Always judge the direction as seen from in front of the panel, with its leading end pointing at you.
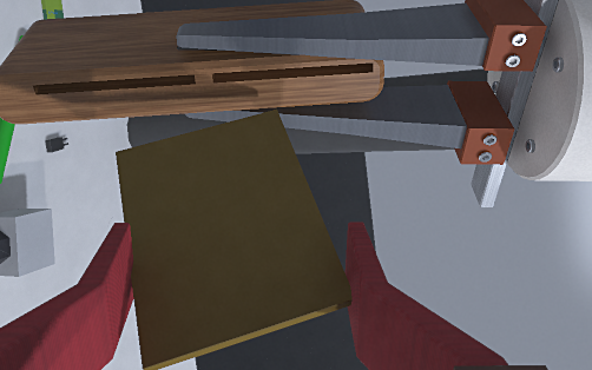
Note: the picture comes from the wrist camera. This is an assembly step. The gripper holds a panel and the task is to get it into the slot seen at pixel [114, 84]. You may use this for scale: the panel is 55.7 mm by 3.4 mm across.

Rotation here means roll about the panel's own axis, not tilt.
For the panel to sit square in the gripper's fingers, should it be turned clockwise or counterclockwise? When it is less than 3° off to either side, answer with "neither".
Counterclockwise
